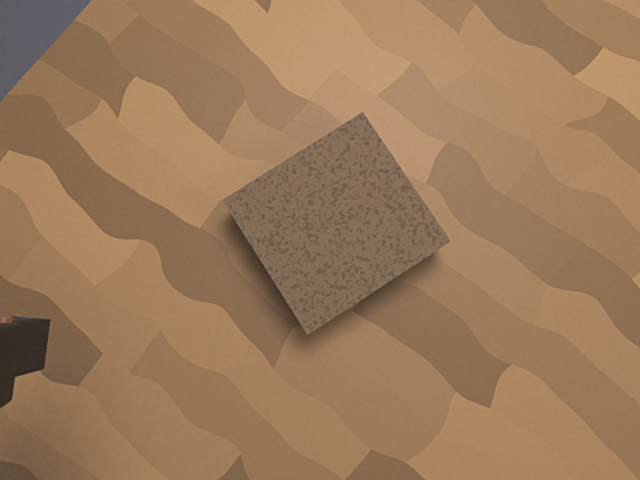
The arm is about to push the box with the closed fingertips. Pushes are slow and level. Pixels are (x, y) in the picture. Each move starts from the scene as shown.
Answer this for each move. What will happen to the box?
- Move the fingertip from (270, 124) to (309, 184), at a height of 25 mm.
It slides along with almost no turn.
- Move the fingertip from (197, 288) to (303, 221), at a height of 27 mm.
It slides, and turns clockwise by about 15° (seen from above).
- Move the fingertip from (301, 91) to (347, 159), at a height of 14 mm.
It slides, and turns clockwise by about 15° (seen from above).
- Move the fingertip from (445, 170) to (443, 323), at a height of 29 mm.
It slides, and turns clockwise by about 15° (seen from above).
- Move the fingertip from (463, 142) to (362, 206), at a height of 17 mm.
It slides along with almost no turn.
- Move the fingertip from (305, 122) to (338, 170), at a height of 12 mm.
It slides, and turns clockwise by about 15° (seen from above).
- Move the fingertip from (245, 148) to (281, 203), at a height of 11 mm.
It slides, and turns counterclockwise by about 10° (seen from above).
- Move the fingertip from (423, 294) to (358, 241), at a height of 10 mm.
It slides along with almost no turn.
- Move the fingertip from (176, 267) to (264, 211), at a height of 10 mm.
It slides, and turns clockwise by about 15° (seen from above).
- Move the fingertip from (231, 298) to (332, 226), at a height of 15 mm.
It slides along with almost no turn.
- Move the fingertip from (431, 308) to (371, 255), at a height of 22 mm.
It slides along with almost no turn.
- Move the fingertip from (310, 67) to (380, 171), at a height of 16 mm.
It slides, and turns clockwise by about 30° (seen from above).
